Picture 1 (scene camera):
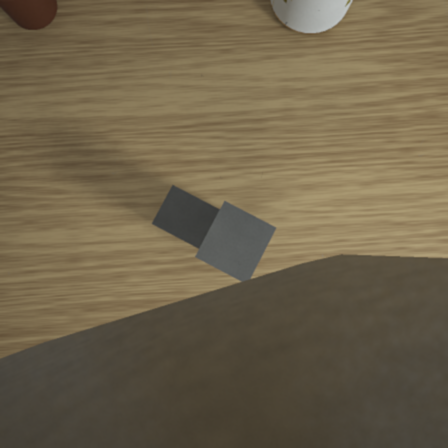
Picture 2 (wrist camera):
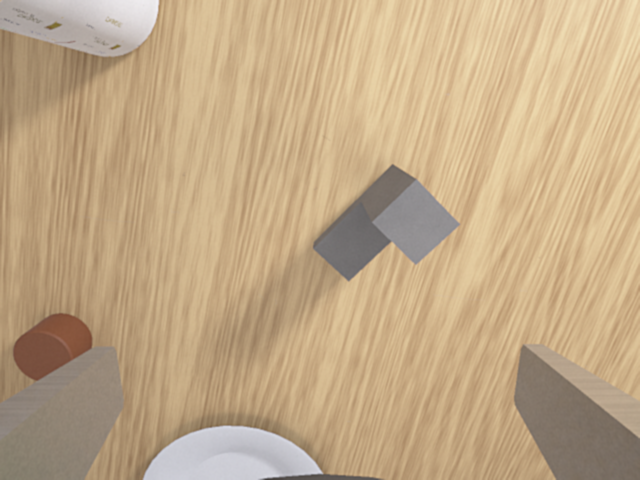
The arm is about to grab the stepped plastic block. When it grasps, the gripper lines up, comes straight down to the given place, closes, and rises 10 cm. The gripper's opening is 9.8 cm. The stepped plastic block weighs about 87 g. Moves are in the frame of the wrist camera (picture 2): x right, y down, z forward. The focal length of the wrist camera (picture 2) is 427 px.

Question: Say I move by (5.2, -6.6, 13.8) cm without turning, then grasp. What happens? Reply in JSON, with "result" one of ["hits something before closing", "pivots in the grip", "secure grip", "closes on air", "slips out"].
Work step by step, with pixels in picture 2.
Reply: Open fingertips: (324, 183) and (495, 182)
Their height above the table: 4.1 cm
Way in: clear.
The fingers overlap it by 3.0 cm from their tips.
They meet a corner or a slope.
That's too steep for friction to hold.
Answer: {"result": "slips out"}
